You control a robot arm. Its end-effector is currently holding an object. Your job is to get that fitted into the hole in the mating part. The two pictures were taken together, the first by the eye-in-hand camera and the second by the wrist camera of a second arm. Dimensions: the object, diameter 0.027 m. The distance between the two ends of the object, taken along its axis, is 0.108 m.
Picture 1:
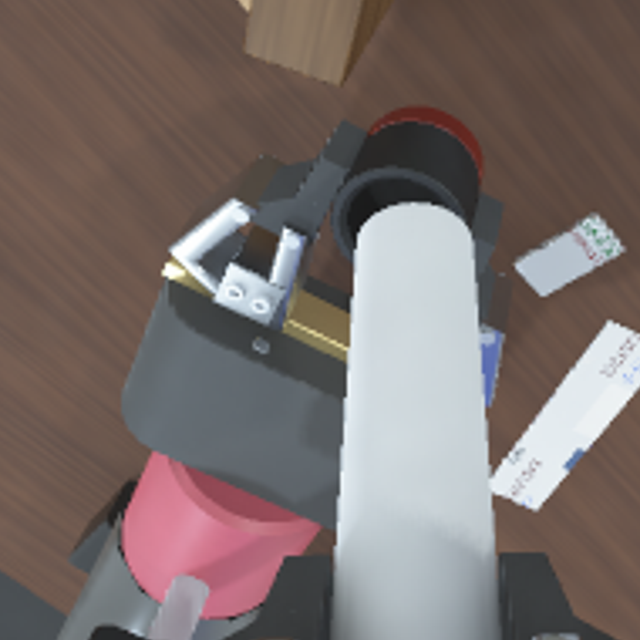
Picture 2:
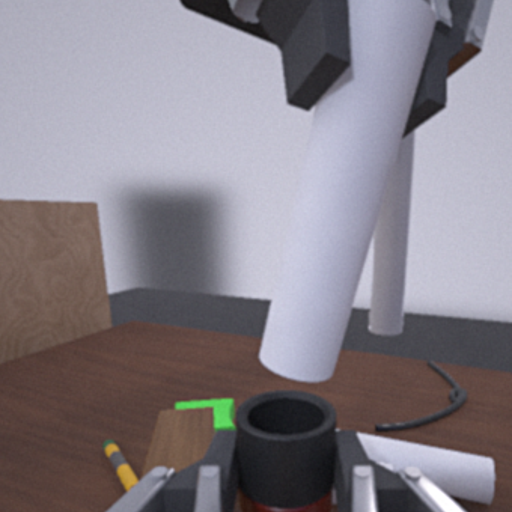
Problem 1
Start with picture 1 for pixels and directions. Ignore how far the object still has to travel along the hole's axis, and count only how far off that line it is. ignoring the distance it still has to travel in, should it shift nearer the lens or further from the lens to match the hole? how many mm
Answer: further from the lens, 7.1 mm
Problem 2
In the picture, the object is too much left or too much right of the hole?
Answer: Too much right
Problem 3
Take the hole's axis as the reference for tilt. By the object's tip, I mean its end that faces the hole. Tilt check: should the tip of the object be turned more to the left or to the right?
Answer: right
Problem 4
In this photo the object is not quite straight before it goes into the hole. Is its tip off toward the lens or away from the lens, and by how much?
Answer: Toward the lens, 6°
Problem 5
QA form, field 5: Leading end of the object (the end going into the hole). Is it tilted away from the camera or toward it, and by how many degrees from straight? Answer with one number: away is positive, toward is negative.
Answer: -6°
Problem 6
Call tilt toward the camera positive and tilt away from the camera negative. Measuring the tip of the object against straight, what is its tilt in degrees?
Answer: +6°
